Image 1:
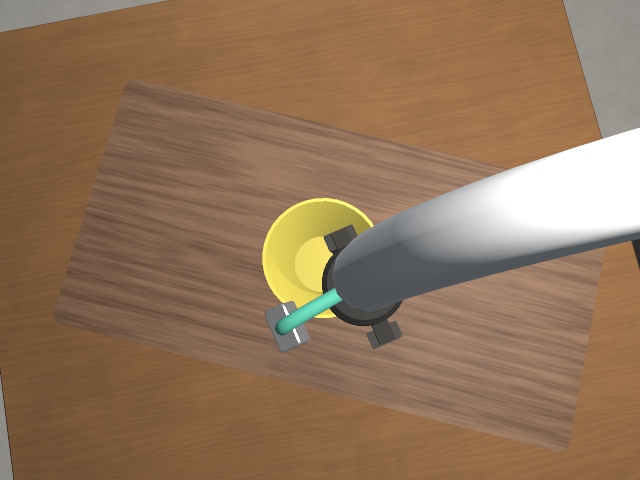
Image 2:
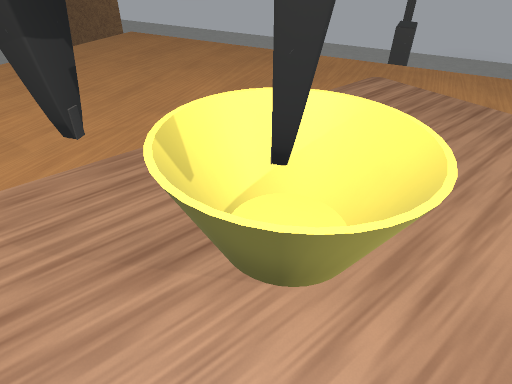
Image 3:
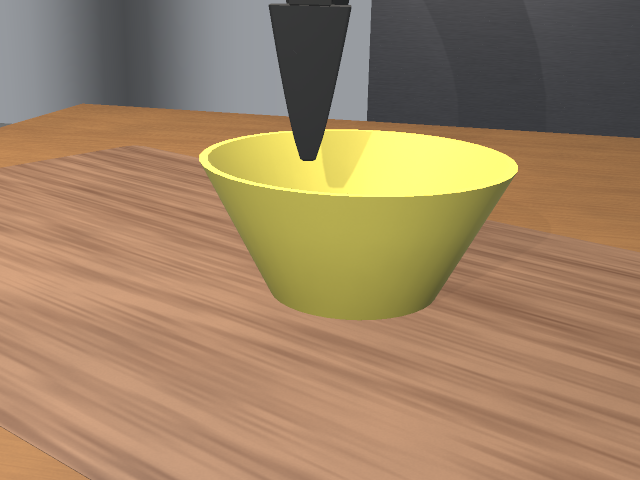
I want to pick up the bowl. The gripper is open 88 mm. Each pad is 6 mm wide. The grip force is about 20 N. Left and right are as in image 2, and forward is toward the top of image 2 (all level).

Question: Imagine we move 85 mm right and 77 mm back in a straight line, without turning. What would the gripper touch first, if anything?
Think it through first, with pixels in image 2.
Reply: Path of the gripper's tip: (172, 148) to (444, 295)
Height above the table: 57 mm to 57 mm
After 48 mm, a finger hits the bowl at (400, 215).
Answer: The bowl
